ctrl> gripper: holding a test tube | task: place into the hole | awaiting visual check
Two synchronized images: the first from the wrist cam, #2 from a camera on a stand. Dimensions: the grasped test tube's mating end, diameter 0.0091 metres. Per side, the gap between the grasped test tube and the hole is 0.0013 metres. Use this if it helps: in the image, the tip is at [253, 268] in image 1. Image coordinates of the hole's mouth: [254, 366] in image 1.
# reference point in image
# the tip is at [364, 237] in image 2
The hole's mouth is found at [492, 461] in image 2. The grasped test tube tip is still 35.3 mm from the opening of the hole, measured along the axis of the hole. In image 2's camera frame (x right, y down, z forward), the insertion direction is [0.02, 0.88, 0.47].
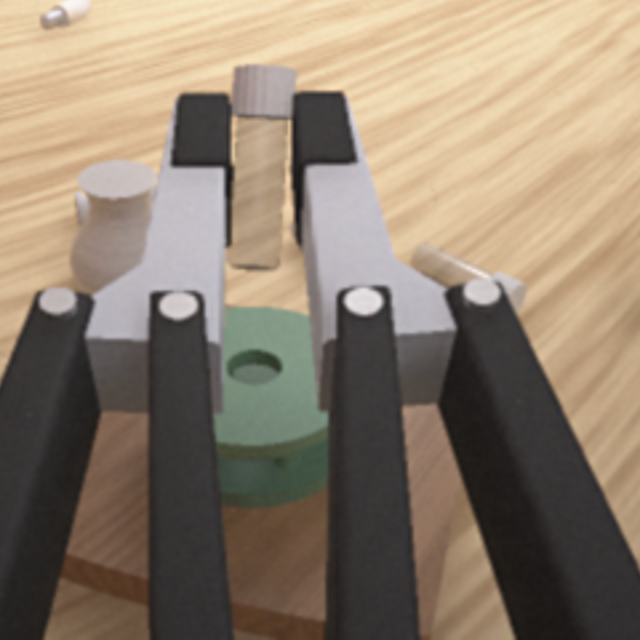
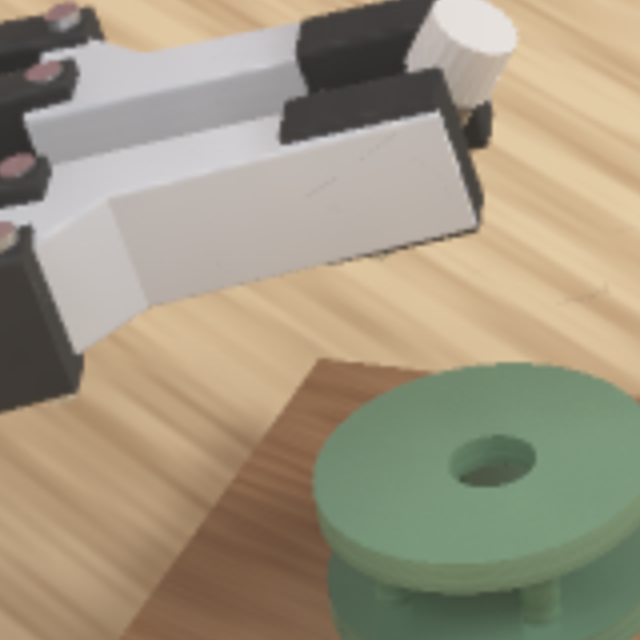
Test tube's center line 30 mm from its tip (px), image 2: [457, 59]
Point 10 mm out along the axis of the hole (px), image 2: [484, 397]
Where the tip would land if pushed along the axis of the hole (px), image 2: [394, 466]
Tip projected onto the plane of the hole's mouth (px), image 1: [254, 407]
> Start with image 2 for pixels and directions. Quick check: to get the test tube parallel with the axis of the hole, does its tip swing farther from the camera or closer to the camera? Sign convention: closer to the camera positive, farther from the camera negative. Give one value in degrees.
9
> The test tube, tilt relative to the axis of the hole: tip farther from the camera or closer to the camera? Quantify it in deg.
Farther, 9°
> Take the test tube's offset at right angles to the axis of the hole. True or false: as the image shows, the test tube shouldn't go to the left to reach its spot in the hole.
True
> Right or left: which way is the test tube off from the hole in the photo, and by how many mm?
Left, 12.5 mm
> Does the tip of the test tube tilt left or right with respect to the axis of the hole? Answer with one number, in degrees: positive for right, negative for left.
-28
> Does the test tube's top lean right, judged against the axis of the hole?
Yes
